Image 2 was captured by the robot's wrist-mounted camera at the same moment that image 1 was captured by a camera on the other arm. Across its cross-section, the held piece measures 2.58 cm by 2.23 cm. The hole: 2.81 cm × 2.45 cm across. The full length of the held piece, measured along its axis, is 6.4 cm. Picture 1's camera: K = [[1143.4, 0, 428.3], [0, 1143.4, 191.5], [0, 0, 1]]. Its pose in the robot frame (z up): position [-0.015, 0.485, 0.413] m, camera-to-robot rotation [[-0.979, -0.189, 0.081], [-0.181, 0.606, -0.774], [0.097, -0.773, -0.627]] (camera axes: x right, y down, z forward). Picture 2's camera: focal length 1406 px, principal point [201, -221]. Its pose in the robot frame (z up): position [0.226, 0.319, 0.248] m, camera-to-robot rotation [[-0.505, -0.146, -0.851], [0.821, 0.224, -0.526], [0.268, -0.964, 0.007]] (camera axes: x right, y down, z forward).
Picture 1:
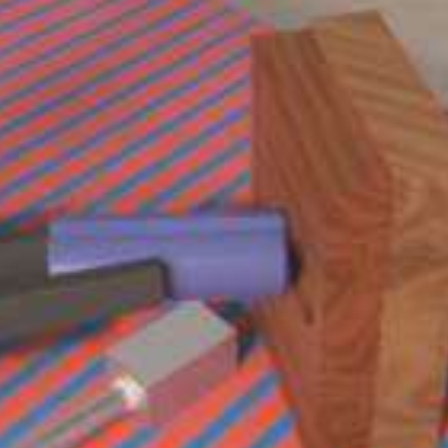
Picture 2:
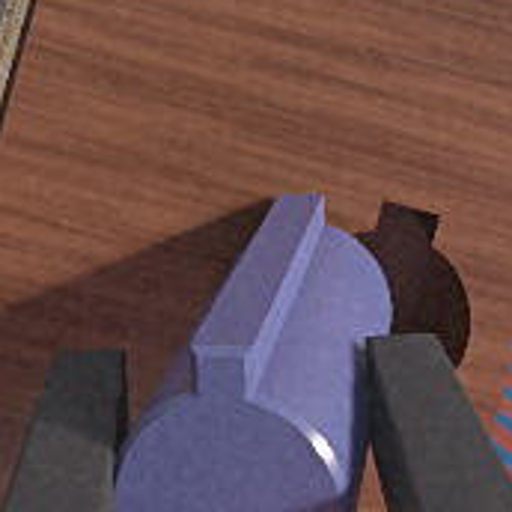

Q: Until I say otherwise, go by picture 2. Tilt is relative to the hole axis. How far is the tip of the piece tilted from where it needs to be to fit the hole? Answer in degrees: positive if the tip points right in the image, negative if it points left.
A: +9°

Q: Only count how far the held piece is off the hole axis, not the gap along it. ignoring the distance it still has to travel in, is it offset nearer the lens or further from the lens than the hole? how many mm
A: nearer the lens, 5.6 mm

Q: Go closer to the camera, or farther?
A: Farther.

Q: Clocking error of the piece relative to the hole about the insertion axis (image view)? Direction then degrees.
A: CCW 18 deg

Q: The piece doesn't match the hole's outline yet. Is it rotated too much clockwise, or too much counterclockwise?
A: It's rotated too much counterclockwise.

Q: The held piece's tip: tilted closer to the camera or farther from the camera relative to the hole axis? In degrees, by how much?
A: farther, 6°

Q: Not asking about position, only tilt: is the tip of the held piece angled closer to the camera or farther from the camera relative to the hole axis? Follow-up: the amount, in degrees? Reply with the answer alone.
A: farther, 6°

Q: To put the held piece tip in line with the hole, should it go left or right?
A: right

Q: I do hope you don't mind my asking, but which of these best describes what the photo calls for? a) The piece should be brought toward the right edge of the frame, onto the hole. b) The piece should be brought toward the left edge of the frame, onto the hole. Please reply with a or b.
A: a
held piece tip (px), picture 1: [284, 259]
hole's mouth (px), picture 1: [301, 282]
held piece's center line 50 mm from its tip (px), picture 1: [105, 265]
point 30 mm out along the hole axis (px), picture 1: [196, 302]
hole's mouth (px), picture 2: [380, 320]
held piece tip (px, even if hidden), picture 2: [307, 304]
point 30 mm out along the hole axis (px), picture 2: [414, 420]
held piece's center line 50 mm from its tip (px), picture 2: [250, 454]
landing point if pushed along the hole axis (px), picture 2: [306, 298]
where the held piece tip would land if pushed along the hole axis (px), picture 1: [291, 257]
